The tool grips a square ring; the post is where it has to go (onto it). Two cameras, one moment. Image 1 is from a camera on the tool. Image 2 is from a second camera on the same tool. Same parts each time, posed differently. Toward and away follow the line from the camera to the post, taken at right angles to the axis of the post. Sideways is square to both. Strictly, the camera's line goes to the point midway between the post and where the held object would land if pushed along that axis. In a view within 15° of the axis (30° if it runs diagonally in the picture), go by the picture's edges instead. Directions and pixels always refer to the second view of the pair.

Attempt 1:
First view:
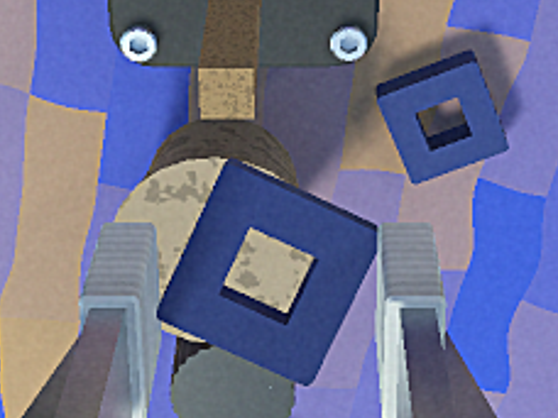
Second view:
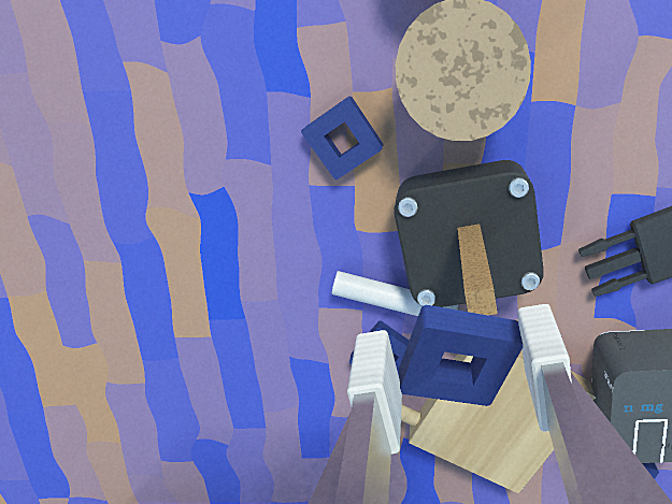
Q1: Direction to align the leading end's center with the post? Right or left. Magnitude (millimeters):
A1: right, 7.1 mm

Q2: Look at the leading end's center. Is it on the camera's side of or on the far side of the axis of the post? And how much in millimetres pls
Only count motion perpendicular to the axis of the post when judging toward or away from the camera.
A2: camera's side, 7.5 mm

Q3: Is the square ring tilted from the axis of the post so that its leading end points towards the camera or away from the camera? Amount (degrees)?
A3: towards, 19°
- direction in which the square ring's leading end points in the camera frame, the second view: [-0.04, -0.69, 0.72]

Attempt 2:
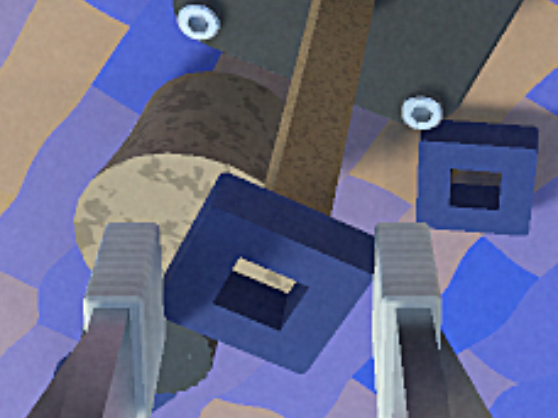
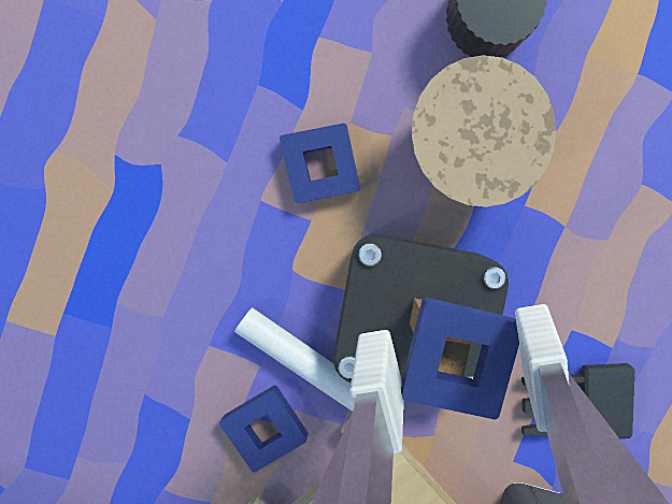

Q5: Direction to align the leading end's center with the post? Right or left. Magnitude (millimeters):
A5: left, 2.2 mm

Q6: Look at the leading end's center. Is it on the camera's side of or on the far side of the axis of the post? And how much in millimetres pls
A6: camera's side, 0.3 mm

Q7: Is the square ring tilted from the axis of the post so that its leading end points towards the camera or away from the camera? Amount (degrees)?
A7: 0°
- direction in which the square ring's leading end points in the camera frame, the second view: [-0.10, -0.17, 0.98]

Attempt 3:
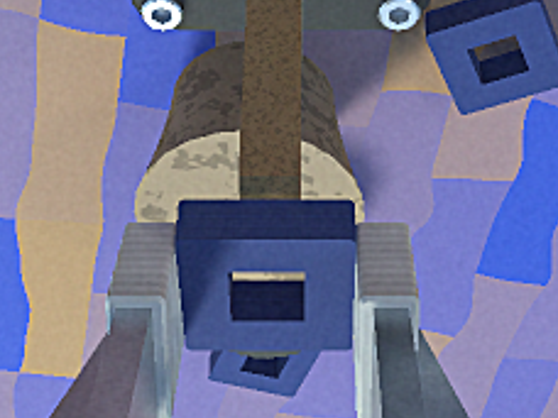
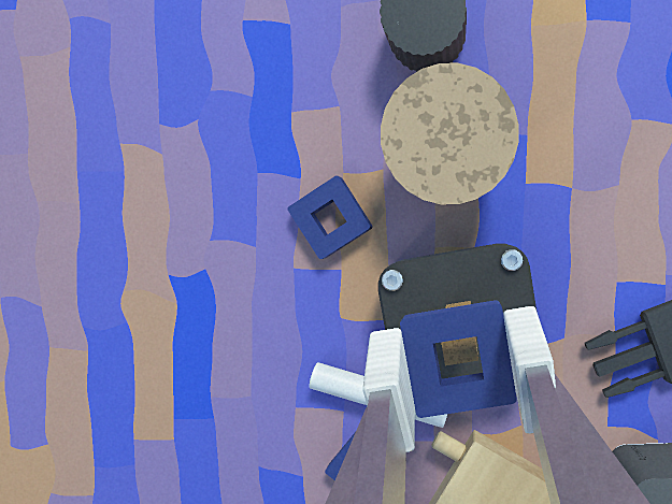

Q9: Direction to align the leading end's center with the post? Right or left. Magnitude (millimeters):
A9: 0.0 mm

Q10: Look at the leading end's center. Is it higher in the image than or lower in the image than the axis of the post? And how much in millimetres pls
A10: 0.0 mm

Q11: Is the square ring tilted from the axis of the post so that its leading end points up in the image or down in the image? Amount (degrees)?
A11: 0°
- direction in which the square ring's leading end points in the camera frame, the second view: [0.05, -0.12, 0.99]

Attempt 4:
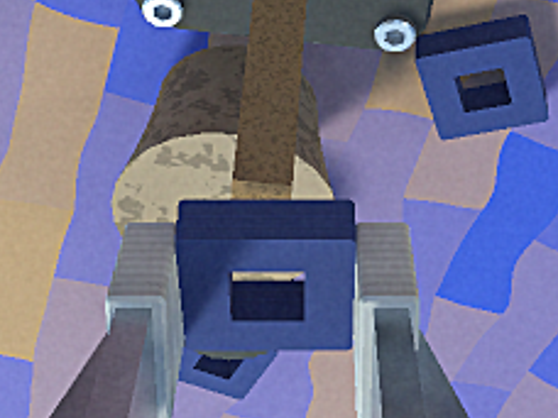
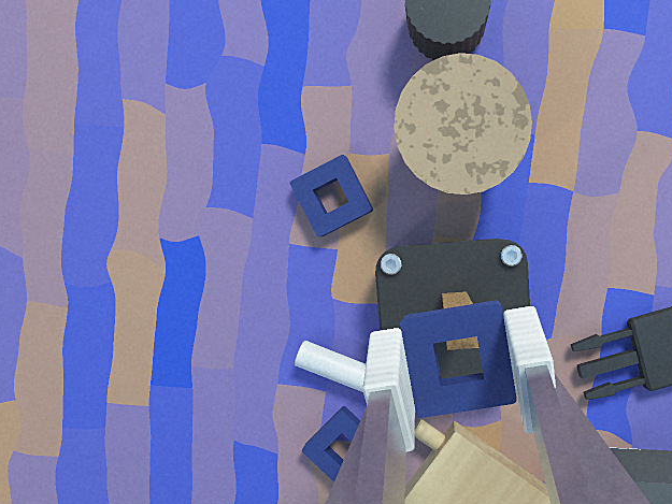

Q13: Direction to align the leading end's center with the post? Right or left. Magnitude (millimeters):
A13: right, 1.4 mm

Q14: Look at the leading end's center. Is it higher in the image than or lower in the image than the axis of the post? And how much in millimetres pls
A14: lower, 3.2 mm

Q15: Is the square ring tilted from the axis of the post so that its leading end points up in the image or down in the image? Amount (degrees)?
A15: 0°
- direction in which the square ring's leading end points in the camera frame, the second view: [0.05, -0.12, 0.99]
